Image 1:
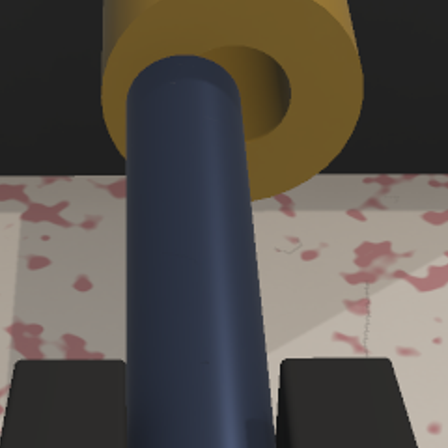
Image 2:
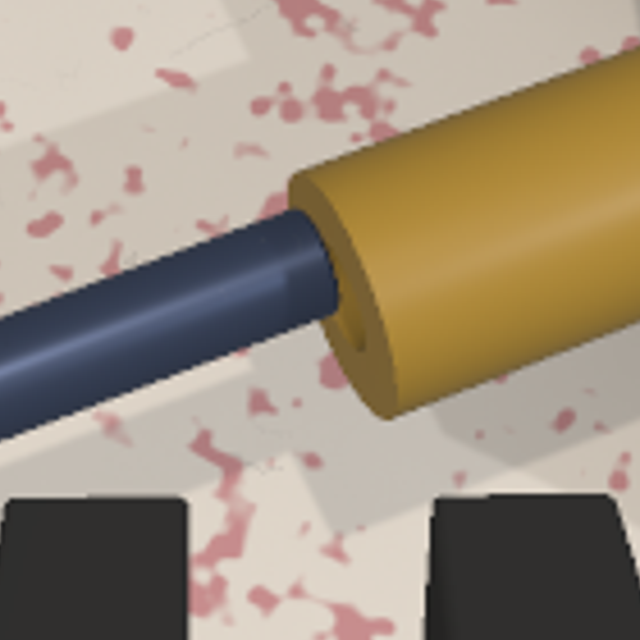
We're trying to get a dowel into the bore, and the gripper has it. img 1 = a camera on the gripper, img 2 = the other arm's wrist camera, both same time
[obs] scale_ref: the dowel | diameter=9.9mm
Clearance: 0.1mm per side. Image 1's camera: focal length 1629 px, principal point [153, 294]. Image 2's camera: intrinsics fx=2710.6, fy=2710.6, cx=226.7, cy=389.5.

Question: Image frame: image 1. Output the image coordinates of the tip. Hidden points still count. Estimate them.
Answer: [183, 101]
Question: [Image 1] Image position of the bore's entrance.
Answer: [232, 96]
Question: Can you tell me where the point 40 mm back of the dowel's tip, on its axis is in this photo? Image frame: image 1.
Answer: [199, 420]
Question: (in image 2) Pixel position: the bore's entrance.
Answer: [340, 297]
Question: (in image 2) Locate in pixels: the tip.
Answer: [318, 259]
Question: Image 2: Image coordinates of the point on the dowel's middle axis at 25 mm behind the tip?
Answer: [48, 361]
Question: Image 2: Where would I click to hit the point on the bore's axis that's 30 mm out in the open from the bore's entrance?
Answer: [13, 421]
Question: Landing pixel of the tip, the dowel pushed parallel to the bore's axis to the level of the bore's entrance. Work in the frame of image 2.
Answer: [320, 258]
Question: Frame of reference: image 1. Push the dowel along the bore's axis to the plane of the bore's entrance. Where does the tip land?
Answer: [183, 100]
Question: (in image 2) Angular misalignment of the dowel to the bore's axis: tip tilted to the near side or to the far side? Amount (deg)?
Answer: 0°
